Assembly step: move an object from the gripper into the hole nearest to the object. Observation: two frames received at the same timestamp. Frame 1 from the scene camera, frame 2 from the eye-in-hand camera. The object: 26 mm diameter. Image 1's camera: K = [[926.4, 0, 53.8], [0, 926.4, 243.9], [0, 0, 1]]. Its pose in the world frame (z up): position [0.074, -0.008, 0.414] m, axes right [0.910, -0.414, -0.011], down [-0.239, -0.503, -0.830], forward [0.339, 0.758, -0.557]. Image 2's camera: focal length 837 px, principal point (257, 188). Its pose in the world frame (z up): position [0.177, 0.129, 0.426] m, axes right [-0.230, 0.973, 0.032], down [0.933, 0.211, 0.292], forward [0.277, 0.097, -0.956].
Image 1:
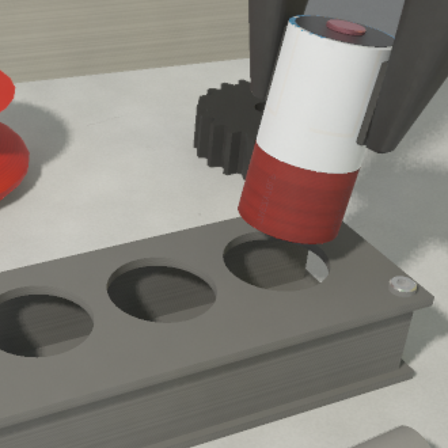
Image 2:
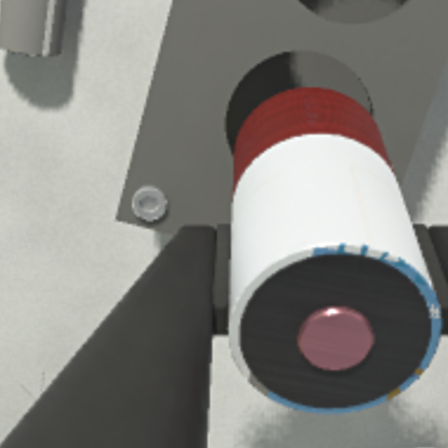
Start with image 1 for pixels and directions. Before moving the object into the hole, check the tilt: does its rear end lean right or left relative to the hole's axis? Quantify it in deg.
right, 7 deg
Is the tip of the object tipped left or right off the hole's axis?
left
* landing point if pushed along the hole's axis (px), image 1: (282, 254)
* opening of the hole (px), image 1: (276, 259)
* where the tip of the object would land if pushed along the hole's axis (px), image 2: (303, 141)
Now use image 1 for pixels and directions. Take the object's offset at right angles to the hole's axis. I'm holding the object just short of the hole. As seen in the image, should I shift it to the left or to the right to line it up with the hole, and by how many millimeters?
To the left, 1 mm
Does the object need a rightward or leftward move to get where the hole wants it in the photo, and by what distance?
Leftward, 1 mm
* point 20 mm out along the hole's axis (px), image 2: (310, 152)
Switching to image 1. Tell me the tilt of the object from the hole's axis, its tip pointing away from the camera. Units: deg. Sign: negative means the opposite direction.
-8
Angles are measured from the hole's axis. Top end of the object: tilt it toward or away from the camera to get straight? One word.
toward
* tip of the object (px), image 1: (287, 220)
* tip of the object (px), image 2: (308, 156)
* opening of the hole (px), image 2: (300, 125)
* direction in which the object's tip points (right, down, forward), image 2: [-0.01, -0.47, 0.88]
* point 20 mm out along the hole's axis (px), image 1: (285, 194)
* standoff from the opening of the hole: 11 mm
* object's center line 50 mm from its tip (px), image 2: (335, 335)
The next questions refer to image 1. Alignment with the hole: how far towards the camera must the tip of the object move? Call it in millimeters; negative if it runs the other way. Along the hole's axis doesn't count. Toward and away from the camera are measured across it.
3
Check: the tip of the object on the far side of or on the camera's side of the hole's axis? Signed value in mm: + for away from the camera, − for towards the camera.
3
